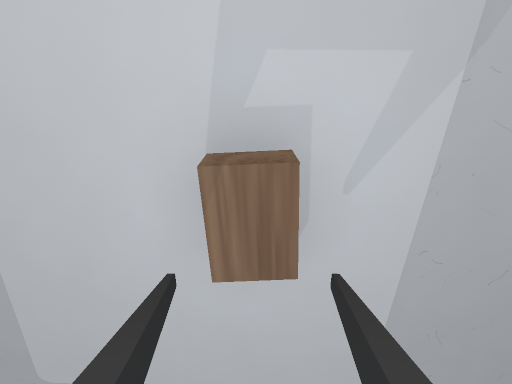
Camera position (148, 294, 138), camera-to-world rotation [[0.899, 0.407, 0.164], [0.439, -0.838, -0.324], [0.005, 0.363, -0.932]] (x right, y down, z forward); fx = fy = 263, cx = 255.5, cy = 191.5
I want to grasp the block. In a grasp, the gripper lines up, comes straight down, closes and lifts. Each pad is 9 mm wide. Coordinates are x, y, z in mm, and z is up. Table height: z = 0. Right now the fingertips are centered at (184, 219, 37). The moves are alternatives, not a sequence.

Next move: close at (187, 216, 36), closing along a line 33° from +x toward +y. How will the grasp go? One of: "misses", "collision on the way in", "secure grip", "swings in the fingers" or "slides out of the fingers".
misses

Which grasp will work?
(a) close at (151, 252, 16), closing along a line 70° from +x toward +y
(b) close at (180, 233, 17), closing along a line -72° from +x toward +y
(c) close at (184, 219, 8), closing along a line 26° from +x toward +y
(c)

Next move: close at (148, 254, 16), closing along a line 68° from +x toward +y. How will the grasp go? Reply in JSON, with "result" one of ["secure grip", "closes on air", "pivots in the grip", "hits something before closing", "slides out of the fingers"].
{"result": "slides out of the fingers"}

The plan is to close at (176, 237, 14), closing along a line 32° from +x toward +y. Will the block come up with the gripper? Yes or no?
Yes

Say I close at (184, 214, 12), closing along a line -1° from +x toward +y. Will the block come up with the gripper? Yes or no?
No

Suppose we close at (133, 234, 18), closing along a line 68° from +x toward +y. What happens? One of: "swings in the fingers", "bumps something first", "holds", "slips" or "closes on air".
slips

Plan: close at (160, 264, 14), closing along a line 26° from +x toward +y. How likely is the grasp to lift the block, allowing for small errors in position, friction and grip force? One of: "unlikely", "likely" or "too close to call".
likely

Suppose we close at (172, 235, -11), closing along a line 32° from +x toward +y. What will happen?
A finger hits the table on the way in.

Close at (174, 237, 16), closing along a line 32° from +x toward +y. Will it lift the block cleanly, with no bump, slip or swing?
Yes.

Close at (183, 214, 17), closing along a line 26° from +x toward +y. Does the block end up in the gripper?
Yes.
